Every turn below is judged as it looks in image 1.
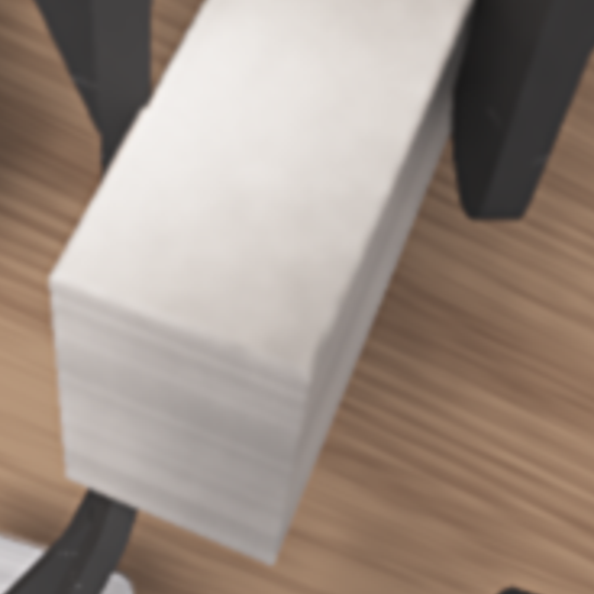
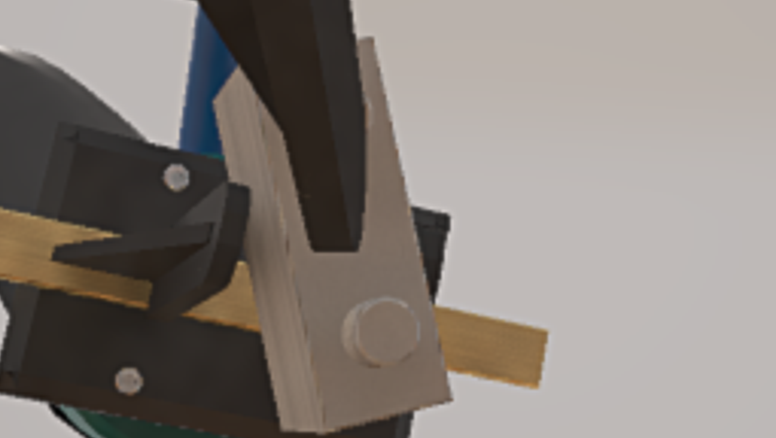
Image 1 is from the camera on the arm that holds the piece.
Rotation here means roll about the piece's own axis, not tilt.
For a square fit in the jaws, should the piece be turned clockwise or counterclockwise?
Counterclockwise
